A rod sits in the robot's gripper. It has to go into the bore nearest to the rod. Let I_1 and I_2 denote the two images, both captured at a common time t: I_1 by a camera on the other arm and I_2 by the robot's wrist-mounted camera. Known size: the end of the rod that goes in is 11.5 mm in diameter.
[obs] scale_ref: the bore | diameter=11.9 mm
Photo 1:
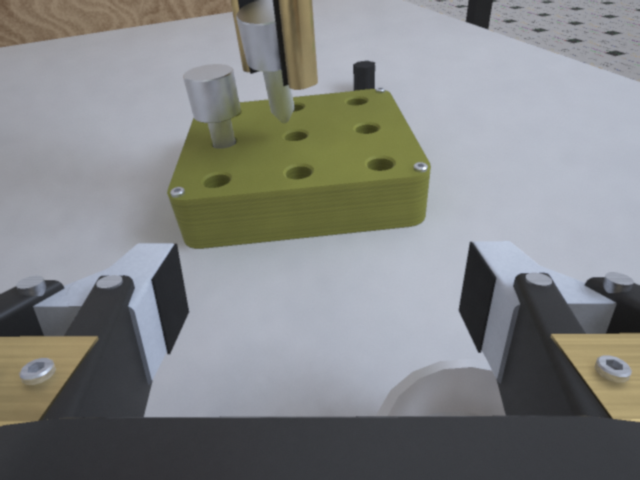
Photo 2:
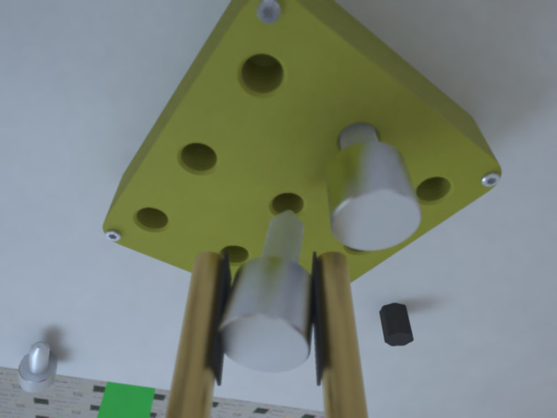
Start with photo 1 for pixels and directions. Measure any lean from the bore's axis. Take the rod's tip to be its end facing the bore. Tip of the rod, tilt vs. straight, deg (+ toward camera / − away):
-11.2°

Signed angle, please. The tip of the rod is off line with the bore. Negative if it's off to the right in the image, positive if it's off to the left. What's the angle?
-2.6°

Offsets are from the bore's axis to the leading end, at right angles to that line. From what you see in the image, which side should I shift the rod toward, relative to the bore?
The right

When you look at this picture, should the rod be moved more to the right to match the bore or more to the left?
right

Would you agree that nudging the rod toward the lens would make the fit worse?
Yes
